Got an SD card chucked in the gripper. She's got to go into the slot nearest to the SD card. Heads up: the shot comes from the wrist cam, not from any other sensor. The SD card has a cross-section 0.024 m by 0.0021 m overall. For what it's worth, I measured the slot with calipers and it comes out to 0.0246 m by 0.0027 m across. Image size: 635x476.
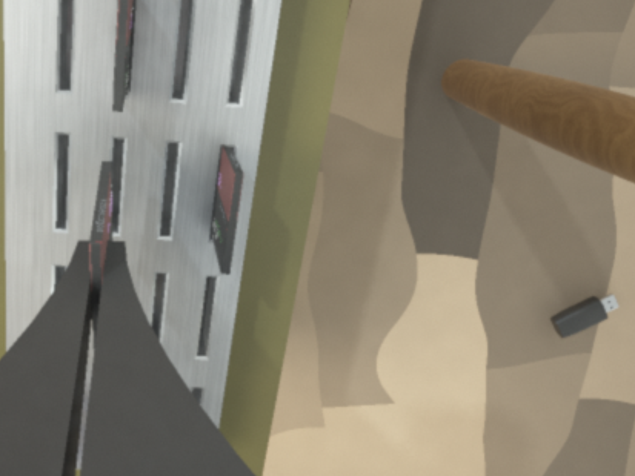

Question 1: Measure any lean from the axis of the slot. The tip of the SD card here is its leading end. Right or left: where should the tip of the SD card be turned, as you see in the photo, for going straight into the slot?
right
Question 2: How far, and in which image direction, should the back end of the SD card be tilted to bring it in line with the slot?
2° to the left
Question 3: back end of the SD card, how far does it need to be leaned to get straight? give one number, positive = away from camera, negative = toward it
-9°
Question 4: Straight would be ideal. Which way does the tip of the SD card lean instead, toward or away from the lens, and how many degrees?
Toward the lens, 9°
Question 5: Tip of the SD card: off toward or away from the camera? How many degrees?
Toward, 9°
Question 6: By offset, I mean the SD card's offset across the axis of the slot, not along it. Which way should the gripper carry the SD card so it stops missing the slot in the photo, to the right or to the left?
It should carry it to the right.
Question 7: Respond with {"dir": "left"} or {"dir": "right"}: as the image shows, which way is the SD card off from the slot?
{"dir": "left"}
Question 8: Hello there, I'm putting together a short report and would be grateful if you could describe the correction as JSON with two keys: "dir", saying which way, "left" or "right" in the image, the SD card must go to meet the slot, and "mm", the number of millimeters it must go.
{"dir": "right", "mm": 1.0}
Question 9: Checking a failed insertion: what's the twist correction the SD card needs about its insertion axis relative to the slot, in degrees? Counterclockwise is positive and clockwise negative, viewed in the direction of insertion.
-3°
